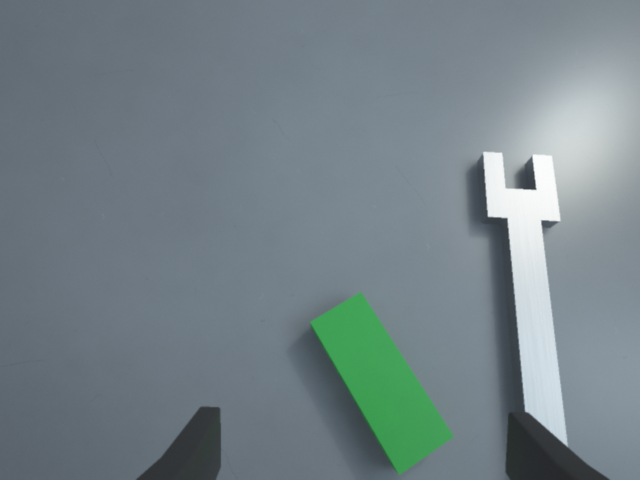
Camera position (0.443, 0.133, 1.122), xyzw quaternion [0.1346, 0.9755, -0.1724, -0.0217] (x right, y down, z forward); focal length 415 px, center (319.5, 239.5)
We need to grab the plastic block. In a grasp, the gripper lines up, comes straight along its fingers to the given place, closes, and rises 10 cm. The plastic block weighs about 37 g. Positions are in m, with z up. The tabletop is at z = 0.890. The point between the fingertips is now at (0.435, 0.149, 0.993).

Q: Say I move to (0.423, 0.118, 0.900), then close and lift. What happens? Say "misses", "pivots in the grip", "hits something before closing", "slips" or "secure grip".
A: secure grip
